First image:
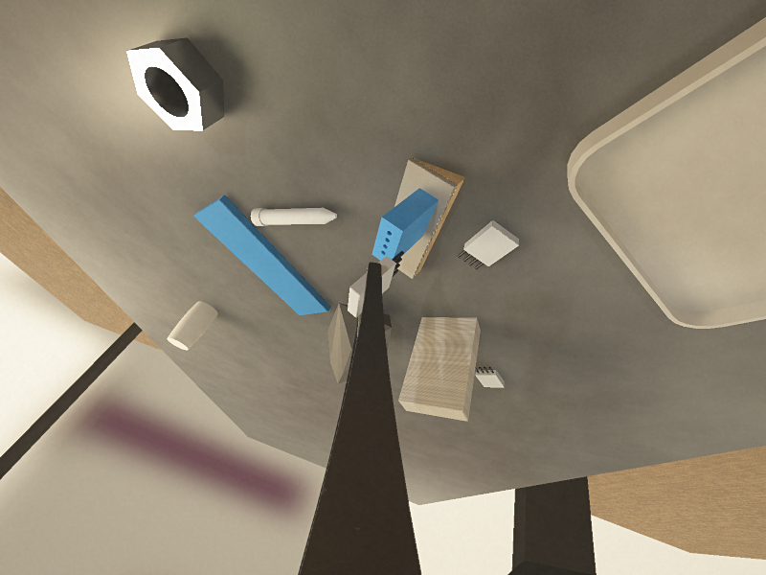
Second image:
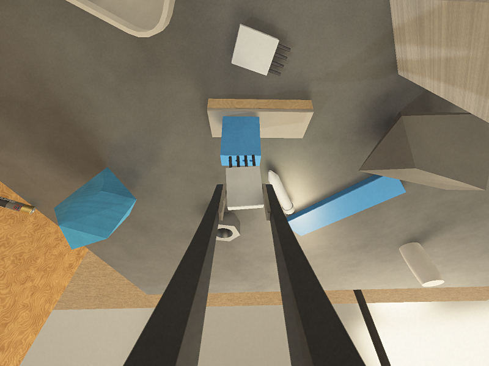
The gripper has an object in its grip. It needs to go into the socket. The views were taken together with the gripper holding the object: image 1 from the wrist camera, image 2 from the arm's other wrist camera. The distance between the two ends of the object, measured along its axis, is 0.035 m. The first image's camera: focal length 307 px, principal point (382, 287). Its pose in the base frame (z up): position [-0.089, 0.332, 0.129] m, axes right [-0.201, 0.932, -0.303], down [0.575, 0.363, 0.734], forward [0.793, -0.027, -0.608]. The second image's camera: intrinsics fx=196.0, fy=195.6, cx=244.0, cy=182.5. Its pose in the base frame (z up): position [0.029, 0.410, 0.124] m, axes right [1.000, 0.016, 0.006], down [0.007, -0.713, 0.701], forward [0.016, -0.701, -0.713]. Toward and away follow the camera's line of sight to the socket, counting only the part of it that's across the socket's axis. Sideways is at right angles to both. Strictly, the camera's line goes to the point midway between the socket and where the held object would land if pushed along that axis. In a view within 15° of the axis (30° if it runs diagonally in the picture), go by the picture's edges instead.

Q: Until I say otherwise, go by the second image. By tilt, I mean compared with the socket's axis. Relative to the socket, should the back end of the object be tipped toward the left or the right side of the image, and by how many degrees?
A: Toward the left side, 4 degrees

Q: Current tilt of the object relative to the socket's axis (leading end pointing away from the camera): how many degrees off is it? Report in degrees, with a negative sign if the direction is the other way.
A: -3

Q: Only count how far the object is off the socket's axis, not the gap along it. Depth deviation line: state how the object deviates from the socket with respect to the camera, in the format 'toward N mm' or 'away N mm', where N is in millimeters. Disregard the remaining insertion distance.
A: toward 12.3 mm

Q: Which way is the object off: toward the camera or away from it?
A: Toward the camera, 12.3 mm.

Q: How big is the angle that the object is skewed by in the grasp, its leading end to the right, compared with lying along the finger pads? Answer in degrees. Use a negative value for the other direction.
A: -4

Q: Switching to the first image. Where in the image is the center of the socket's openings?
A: (386, 243)

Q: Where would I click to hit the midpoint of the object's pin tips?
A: (399, 261)

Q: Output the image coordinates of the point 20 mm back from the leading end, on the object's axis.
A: (374, 284)

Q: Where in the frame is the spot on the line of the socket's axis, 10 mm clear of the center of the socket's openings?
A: (375, 253)

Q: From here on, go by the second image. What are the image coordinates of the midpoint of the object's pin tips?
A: (241, 156)

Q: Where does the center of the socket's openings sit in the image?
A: (240, 160)

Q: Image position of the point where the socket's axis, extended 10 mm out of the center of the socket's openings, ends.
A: (240, 172)

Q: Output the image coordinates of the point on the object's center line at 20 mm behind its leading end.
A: (243, 183)

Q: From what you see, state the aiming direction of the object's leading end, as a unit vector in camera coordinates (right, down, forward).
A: [-0.07, -0.91, 0.40]

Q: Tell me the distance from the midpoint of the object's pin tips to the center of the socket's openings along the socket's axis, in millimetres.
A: 4.4 mm

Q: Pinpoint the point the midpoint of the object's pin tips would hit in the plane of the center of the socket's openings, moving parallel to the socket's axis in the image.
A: (241, 150)

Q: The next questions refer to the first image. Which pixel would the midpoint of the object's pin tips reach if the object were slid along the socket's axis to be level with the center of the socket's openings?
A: (404, 257)
